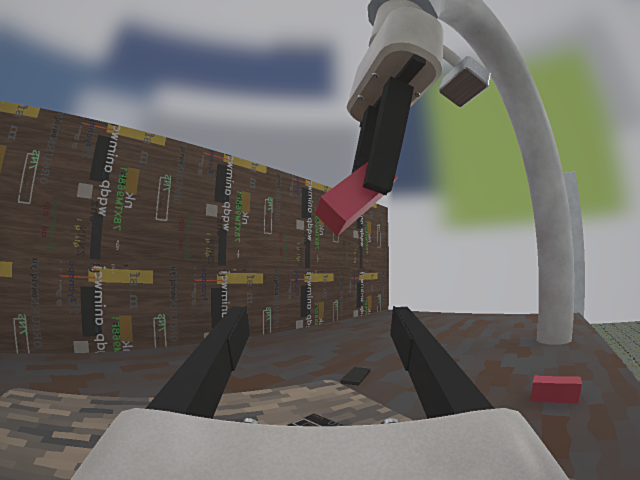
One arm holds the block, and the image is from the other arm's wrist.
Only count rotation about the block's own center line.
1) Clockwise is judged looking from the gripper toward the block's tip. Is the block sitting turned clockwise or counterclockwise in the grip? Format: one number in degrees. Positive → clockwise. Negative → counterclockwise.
14
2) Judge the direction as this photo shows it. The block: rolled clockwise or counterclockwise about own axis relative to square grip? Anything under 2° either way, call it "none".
counterclockwise
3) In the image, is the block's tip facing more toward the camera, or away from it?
toward
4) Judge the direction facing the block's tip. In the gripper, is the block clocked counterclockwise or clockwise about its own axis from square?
counterclockwise
